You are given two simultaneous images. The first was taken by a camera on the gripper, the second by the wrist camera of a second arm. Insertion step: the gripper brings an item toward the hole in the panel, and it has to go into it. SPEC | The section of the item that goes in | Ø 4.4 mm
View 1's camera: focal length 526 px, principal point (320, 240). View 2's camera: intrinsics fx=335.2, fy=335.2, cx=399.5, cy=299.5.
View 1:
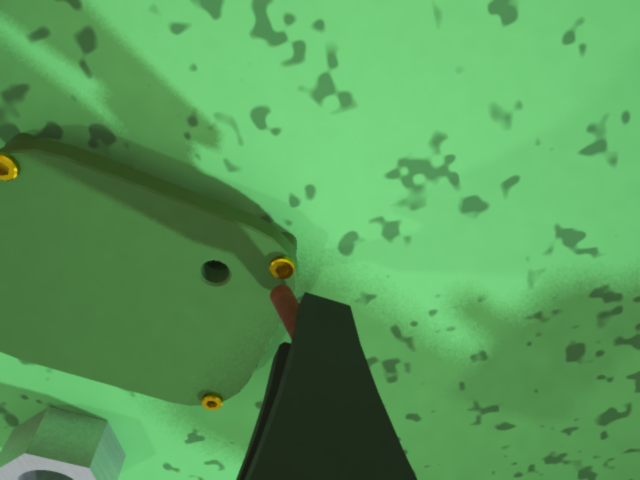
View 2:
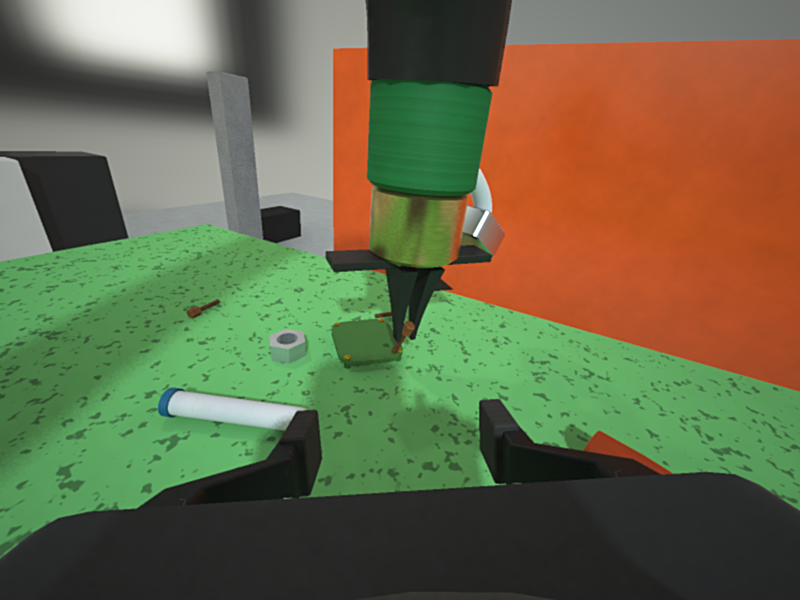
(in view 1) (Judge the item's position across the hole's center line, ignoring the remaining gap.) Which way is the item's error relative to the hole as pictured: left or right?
Right
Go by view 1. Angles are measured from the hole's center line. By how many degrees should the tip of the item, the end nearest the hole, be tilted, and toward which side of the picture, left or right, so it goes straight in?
19° to the right
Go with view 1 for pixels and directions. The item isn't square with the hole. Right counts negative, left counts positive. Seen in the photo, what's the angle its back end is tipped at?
-19°
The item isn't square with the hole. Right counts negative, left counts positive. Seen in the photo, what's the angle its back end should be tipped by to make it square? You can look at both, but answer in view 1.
19°
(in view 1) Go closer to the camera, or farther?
Closer.
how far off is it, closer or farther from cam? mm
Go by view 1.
farther, 0.9 mm
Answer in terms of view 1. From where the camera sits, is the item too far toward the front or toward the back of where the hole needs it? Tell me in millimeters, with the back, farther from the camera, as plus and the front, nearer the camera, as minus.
+0.9 mm
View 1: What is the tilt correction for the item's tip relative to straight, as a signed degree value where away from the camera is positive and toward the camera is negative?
-11°
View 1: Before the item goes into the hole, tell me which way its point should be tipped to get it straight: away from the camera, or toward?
Toward
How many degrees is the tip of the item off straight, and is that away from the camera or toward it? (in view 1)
11°, away from the camera
